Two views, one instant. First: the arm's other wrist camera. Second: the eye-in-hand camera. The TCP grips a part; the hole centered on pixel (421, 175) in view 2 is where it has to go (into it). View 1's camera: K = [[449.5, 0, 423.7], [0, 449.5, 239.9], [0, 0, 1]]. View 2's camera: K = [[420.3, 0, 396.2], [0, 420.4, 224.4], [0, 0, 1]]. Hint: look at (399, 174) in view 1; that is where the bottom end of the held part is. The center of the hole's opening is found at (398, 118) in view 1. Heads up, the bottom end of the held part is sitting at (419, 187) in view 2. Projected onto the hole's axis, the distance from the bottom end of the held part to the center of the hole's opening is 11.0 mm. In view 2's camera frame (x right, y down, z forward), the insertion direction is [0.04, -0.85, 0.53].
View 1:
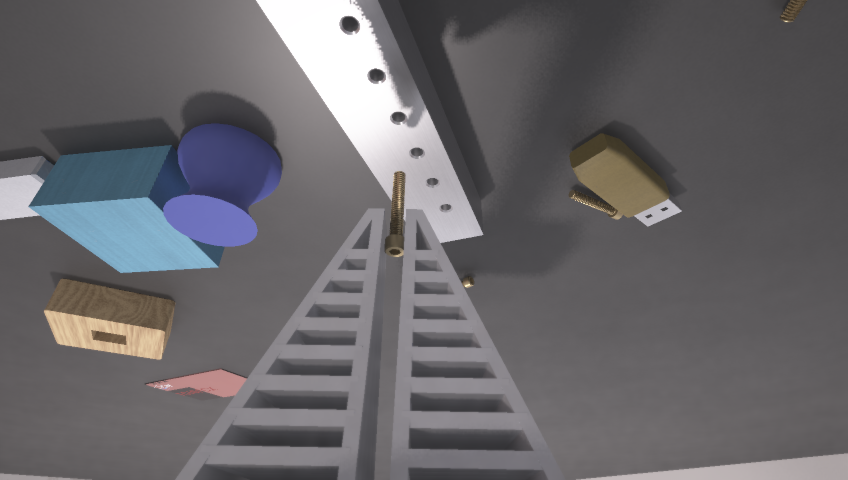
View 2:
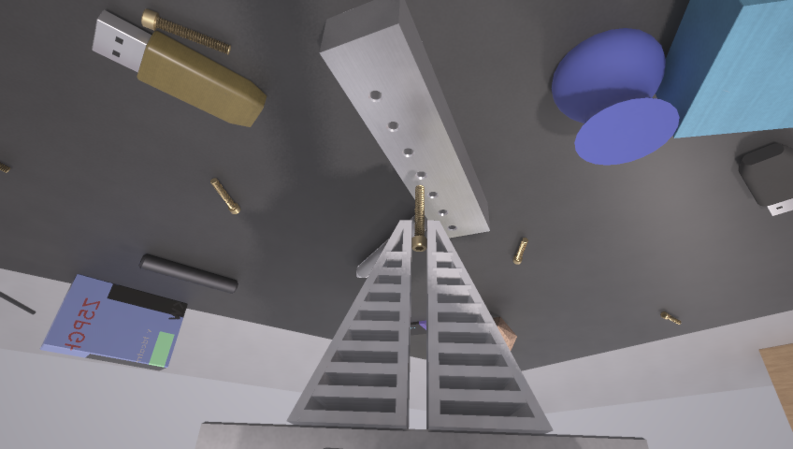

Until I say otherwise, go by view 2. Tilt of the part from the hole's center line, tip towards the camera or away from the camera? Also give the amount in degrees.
0 degrees

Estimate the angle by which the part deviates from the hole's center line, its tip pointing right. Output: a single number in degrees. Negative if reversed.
0

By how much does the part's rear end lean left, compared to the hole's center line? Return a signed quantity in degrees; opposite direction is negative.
0

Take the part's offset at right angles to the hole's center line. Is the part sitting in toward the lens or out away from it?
in

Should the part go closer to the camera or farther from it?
Farther
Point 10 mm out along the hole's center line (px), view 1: (396, 148)
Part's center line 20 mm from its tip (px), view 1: (395, 244)
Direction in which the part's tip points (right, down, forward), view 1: [0.02, -0.83, 0.55]
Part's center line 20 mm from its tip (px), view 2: (419, 242)
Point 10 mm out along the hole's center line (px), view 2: (421, 198)
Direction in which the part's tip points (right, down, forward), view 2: [0.04, -0.85, 0.53]
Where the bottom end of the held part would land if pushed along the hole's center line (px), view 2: (420, 160)
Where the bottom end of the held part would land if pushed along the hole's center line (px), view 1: (401, 141)

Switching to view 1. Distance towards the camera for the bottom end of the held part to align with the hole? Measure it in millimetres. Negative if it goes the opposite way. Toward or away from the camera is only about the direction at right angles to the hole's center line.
8

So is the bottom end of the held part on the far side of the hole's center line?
Yes

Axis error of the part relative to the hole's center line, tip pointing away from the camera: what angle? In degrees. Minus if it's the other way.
0

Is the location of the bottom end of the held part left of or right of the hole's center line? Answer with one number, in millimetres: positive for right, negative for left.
1
